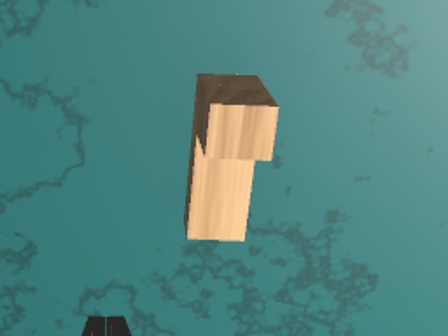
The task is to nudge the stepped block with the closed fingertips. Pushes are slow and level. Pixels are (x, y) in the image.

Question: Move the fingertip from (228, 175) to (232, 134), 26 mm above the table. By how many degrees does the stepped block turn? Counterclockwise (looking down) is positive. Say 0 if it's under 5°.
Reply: 0
